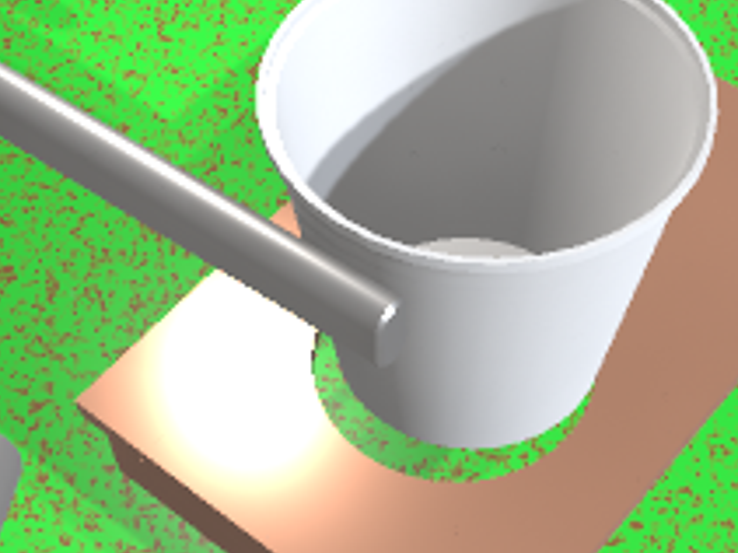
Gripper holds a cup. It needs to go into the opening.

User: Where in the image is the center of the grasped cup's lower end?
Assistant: (467, 338)

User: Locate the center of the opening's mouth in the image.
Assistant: (453, 356)

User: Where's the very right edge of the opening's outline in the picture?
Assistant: (596, 363)

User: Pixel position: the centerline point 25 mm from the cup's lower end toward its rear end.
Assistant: (474, 246)

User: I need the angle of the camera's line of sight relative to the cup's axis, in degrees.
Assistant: 37

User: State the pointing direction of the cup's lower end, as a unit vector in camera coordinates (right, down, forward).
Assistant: [0.02, 0.58, 0.82]

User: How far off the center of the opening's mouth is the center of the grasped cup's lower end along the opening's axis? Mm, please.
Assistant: 3.3 mm

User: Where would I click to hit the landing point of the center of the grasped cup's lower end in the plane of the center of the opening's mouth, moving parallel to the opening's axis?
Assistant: (467, 348)

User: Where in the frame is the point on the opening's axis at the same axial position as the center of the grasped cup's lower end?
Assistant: (453, 346)

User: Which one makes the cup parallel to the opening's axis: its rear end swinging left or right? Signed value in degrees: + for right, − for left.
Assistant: -1

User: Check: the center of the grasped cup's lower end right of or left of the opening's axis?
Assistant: right

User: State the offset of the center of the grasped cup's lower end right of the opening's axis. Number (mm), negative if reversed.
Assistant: +2.5

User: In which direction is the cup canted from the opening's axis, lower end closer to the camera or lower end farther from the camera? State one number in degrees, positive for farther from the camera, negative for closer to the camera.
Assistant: -3

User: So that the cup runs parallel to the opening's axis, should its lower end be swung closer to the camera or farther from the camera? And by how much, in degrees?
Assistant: 3° farther

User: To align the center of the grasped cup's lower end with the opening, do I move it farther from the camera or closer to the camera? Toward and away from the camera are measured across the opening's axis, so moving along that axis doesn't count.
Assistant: closer

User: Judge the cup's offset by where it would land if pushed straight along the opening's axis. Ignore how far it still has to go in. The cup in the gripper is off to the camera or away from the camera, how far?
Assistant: Away from the camera, 2.0 mm.

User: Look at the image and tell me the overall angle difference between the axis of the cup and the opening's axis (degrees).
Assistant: 3
